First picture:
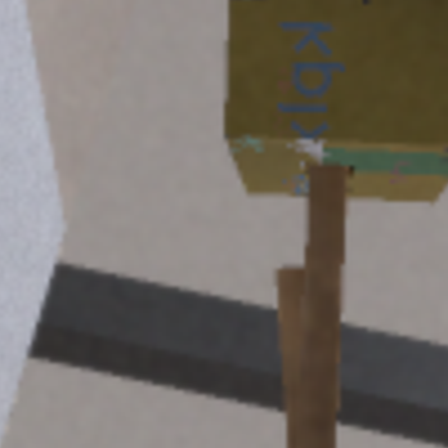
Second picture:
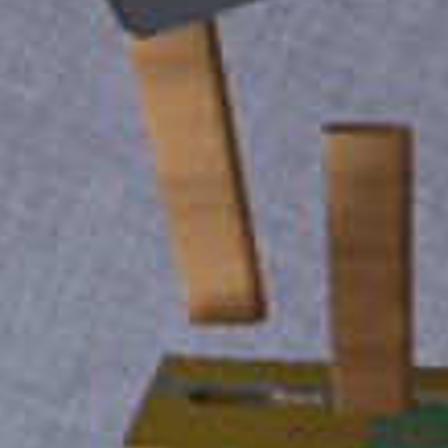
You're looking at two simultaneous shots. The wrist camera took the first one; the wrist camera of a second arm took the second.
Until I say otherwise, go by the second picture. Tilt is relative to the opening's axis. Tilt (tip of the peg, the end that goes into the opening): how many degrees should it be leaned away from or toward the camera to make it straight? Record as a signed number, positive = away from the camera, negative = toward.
-5°
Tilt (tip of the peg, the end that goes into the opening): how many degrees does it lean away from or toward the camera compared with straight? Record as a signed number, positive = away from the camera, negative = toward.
5°
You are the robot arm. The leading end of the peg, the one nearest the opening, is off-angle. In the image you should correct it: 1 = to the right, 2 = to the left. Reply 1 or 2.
2
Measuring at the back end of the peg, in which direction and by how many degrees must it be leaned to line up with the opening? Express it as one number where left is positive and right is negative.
-6°
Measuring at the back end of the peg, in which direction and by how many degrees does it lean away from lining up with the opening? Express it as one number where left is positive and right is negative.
+6°
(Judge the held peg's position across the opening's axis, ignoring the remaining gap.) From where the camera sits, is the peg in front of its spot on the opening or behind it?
behind
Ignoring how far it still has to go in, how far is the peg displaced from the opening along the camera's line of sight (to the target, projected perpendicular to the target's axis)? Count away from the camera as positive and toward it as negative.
+3.1 mm
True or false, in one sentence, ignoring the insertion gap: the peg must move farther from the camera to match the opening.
False, it must not move farther from the camera.
